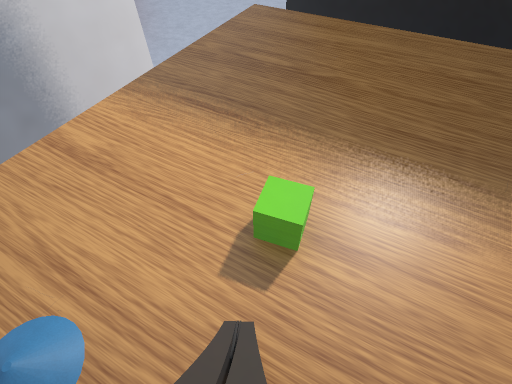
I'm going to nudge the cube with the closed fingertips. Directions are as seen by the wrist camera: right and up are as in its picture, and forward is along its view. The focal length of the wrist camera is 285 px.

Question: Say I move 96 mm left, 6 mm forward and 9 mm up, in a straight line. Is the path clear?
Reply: Yes

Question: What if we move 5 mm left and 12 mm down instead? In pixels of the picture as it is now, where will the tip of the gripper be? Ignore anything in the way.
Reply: (228, 356)
